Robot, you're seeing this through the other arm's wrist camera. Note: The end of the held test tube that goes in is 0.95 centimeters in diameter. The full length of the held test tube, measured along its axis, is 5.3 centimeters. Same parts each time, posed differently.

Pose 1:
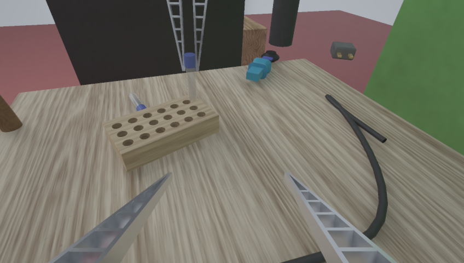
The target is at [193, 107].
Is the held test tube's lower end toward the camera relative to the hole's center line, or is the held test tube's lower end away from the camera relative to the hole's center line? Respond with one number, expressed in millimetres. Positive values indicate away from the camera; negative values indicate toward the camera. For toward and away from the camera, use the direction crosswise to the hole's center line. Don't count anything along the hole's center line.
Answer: 0.0
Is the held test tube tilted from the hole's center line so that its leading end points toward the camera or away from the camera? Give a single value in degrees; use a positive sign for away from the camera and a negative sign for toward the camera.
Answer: 0.0
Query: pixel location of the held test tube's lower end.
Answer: [193, 99]
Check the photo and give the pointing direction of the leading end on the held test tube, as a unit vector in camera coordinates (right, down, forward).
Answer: [-0.03, 0.79, 0.62]

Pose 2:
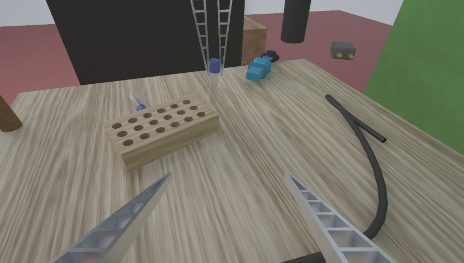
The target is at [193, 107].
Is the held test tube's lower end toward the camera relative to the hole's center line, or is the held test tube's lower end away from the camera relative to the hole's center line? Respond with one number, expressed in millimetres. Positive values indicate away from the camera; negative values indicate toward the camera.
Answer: 1.2
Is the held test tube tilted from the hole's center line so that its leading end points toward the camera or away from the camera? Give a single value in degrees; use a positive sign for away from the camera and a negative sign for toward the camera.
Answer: 1.1
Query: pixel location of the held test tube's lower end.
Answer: [212, 102]
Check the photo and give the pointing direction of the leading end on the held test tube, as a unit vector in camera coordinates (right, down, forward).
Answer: [-0.10, 0.78, 0.62]

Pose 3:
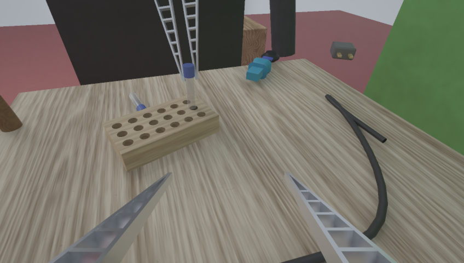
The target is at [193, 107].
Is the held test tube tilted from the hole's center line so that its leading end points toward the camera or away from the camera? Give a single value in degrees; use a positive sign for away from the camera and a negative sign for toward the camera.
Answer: 0.0
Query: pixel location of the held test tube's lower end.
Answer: [192, 107]
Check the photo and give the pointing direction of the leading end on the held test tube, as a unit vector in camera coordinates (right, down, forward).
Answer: [-0.03, 0.79, 0.62]

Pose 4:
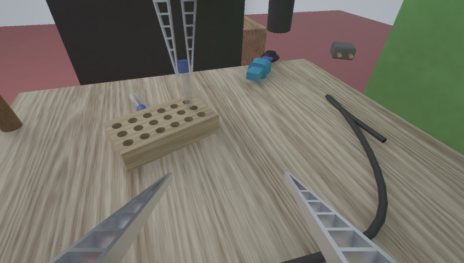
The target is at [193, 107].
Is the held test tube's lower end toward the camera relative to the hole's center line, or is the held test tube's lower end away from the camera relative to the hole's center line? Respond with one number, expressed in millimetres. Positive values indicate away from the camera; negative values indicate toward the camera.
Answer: 2.4
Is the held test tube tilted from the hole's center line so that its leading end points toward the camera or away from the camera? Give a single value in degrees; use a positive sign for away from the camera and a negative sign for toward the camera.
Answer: -10.6
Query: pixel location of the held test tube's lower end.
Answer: [189, 105]
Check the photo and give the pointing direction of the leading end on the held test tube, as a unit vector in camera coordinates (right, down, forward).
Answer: [0.07, 0.88, 0.48]
